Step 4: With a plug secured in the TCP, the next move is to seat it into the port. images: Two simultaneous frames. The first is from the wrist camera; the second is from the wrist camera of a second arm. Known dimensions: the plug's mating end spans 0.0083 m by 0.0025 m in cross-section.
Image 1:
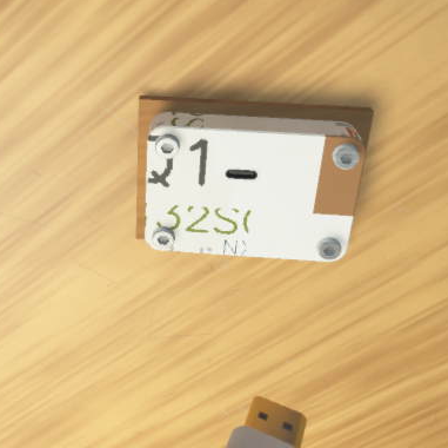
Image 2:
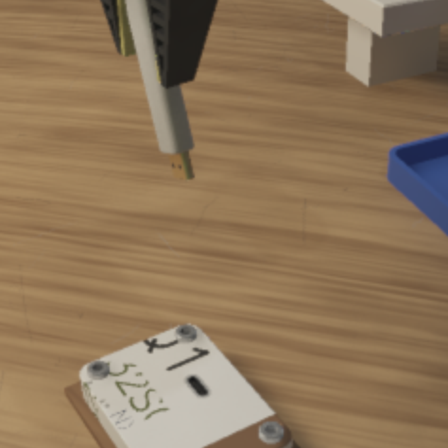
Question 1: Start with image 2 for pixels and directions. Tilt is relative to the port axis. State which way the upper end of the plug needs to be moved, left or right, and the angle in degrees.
Right, 10 degrees
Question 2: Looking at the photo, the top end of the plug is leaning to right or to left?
left
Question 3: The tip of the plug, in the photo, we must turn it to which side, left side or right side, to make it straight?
left
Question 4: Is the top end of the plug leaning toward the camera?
No
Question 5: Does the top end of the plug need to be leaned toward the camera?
Yes
